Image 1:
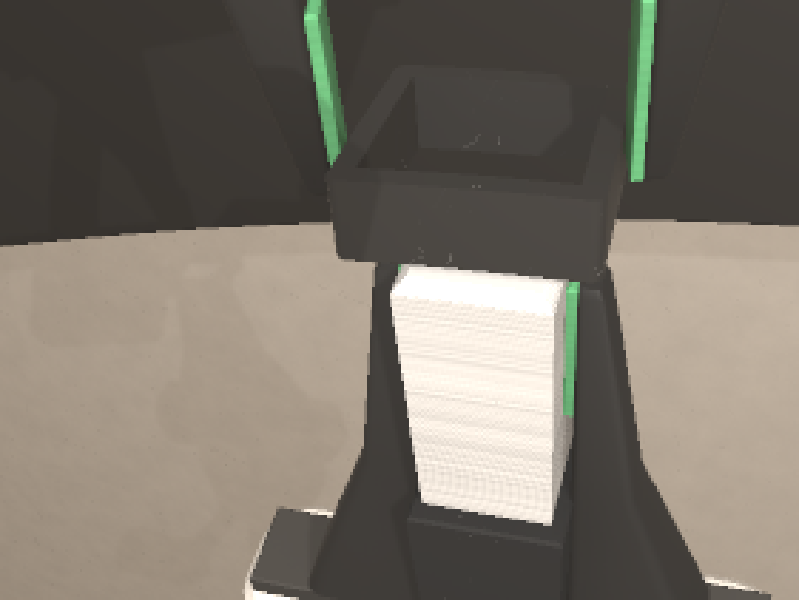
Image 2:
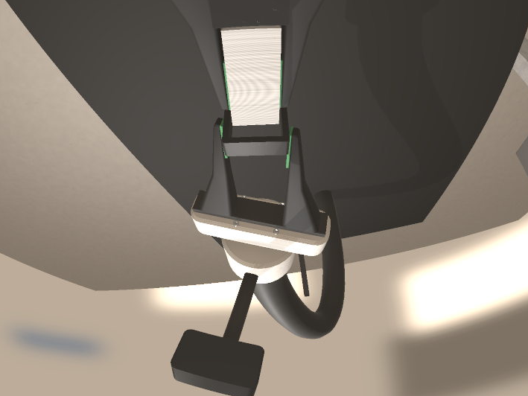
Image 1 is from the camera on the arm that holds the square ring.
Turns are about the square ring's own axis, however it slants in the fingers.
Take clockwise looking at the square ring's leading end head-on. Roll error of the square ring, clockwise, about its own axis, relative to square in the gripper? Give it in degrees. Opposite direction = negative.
-13
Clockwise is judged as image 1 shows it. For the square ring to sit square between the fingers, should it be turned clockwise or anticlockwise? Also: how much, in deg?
anticlockwise, 13°
